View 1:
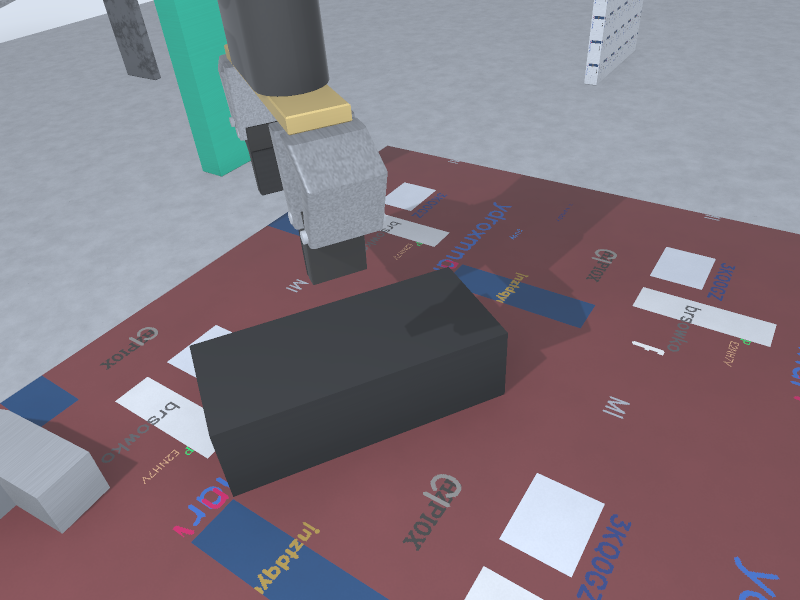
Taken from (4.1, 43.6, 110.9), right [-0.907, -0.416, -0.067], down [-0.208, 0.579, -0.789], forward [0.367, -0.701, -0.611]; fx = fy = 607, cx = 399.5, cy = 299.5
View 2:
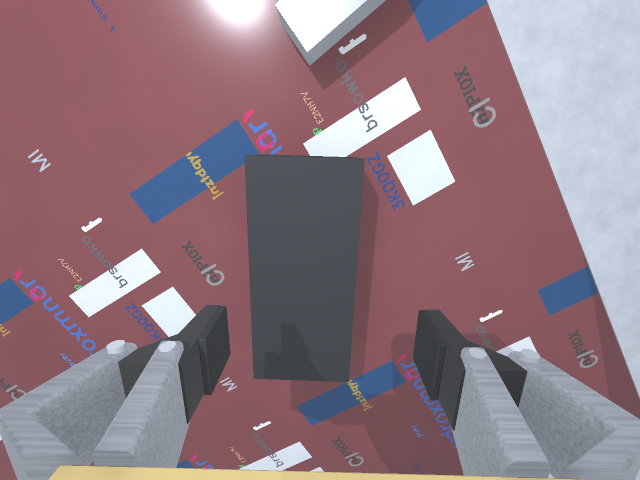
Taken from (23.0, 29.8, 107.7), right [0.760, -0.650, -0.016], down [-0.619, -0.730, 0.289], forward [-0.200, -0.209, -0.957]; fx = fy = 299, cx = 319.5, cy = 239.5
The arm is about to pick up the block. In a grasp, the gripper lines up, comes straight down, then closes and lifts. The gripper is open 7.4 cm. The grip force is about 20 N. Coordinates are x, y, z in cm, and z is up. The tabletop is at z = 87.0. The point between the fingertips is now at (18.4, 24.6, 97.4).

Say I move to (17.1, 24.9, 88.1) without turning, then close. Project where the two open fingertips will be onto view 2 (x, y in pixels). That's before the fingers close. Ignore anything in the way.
(253, 262) and (359, 264)

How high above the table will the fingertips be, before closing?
1.1 cm

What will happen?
It's held firmly, and lifts cleanly.

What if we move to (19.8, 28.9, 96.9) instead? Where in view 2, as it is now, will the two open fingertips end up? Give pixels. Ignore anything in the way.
(178, 225) and (376, 228)

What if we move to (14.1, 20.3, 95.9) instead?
(239, 418) and (386, 421)

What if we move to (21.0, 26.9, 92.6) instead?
(260, 219) and (403, 221)

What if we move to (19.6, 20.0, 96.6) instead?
(325, 372) and (491, 376)
